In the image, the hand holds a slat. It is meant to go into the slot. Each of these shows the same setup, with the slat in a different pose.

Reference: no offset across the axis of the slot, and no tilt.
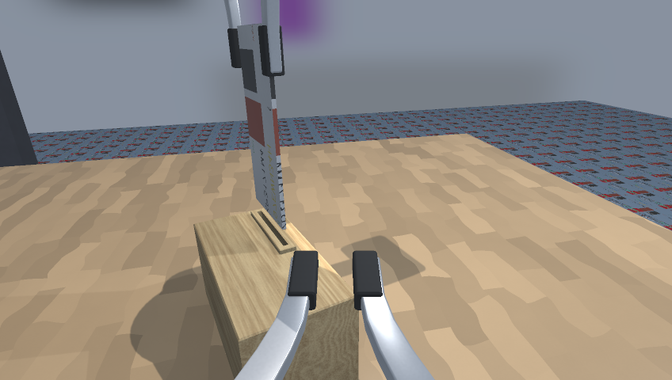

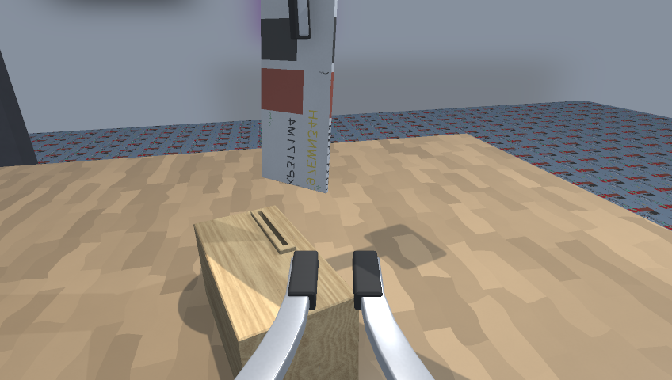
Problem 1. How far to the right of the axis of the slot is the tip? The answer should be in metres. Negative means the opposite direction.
0.014
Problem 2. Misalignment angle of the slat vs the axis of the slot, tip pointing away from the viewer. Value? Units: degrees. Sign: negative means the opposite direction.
-4
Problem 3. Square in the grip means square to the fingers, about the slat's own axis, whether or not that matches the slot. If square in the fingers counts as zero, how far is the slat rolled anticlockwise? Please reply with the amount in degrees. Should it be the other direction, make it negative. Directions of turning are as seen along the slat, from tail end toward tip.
29
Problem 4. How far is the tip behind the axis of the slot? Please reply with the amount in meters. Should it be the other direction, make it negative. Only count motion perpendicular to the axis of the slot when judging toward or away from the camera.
0.004
